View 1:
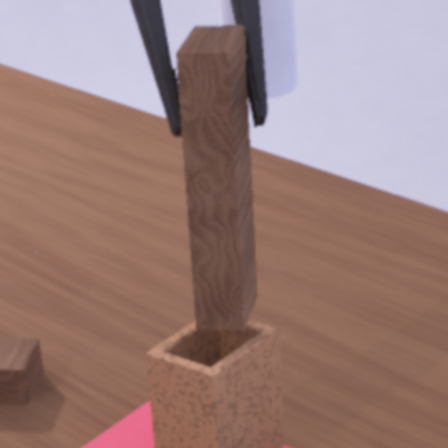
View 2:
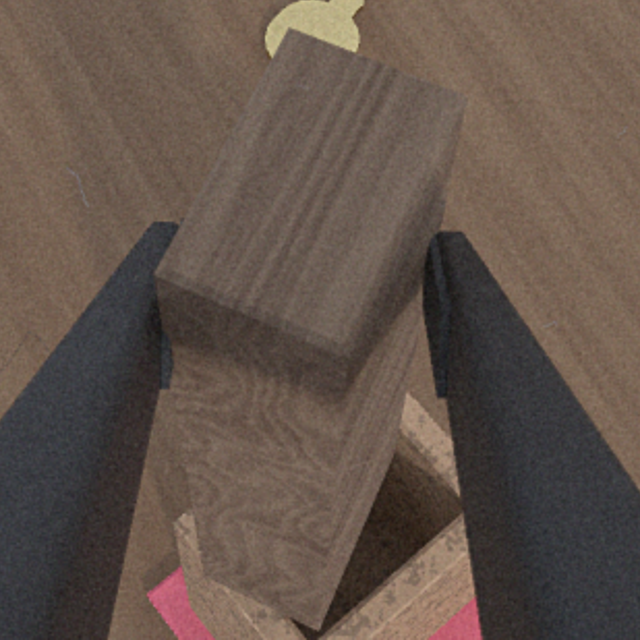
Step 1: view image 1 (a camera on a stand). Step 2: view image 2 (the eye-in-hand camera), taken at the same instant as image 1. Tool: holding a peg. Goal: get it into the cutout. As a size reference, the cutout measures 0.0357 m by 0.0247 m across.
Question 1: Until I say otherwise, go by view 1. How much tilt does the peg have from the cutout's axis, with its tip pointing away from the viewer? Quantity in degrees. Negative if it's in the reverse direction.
0
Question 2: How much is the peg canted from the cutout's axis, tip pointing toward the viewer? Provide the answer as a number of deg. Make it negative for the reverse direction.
0
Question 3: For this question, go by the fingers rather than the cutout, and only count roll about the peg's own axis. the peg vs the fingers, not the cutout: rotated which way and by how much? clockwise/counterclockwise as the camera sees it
clockwise, 23°
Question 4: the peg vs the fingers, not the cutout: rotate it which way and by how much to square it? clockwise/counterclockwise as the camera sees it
counterclockwise, 23°
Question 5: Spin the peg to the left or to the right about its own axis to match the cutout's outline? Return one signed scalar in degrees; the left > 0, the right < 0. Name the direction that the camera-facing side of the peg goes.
+26
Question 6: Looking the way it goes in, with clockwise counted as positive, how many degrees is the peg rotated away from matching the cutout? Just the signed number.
-26
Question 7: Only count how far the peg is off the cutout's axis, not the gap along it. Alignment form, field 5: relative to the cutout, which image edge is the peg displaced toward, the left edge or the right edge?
Right edge
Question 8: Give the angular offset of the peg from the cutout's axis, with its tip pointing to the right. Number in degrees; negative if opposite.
0
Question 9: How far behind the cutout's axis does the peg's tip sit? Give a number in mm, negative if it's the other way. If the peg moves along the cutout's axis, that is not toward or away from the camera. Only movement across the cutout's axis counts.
+4
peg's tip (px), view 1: (227, 314)
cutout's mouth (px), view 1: (212, 340)
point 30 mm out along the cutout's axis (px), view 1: (208, 277)
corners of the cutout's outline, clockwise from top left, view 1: (163, 350), (215, 316), (261, 330), (210, 366)
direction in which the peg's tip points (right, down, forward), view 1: [0.09, 0.85, 0.51]
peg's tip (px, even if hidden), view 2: (300, 514)
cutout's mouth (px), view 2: (344, 516)
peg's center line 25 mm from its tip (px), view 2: (303, 468)
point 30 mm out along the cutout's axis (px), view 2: (351, 462)
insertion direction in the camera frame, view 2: [0.00, 0.54, 0.84]
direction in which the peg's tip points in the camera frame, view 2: [0.00, 0.54, 0.84]
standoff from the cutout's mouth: 10 mm
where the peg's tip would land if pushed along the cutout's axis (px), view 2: (300, 531)
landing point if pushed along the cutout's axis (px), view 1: (228, 334)
